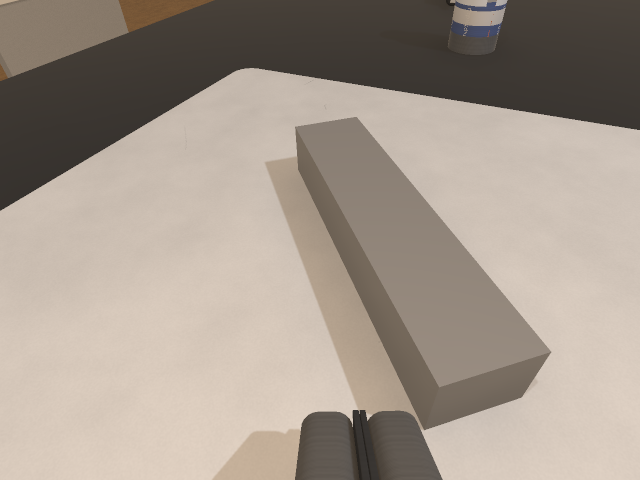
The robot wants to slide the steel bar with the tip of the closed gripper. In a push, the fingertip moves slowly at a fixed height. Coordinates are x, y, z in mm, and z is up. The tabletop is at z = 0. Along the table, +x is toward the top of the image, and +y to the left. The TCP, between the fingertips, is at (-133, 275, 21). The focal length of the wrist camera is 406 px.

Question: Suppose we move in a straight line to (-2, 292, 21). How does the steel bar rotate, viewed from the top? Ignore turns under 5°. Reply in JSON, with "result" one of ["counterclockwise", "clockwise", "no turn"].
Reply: {"result": "no turn"}

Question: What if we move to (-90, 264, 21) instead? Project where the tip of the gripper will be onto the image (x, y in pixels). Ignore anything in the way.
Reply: (382, 298)

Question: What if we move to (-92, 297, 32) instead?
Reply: (282, 283)
